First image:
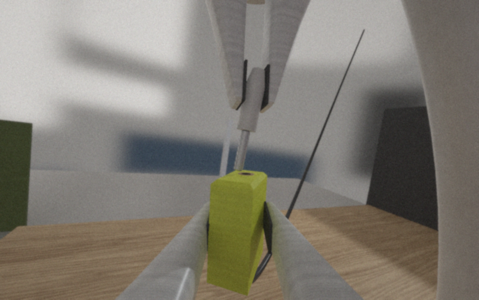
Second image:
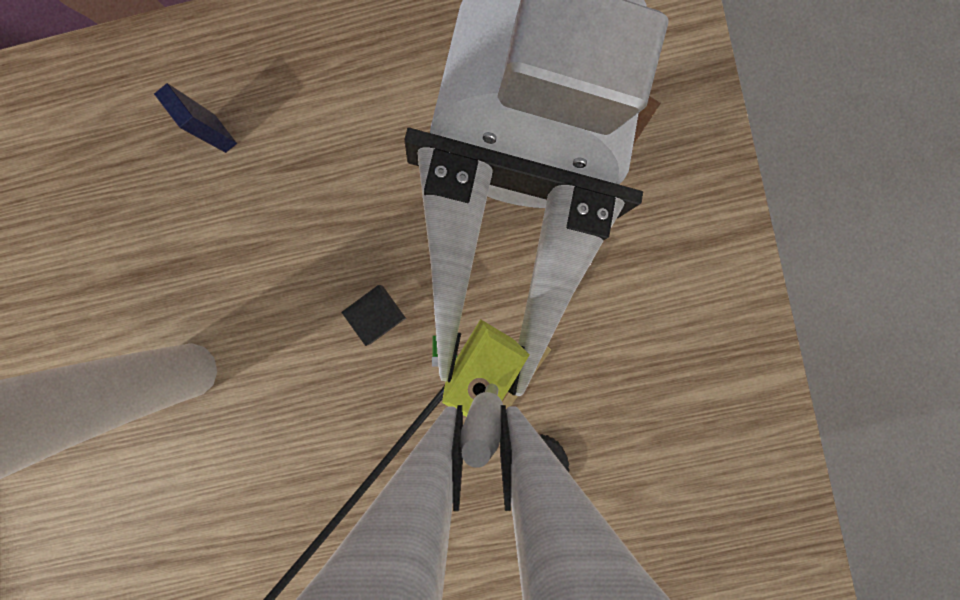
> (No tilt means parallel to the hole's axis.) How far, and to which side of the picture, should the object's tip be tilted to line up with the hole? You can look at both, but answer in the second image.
8.8° to the left
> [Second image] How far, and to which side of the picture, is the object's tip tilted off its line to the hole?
8.8° to the right
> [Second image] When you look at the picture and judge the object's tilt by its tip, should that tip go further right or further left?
The tip should go further left.
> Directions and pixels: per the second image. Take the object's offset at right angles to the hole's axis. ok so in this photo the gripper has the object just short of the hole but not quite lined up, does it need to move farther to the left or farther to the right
farther to the left
